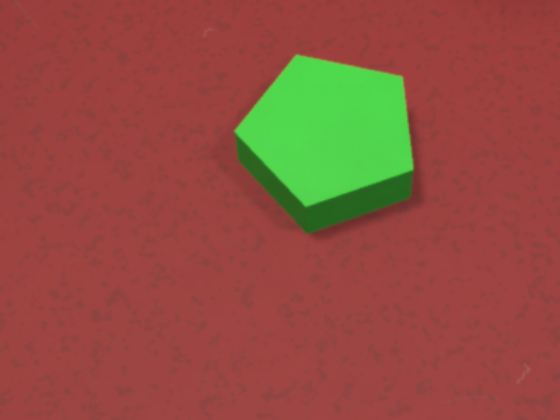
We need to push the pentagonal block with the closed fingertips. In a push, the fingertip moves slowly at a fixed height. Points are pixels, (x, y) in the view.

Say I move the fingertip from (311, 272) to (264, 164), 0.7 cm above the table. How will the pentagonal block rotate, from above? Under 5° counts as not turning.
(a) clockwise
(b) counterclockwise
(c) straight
a
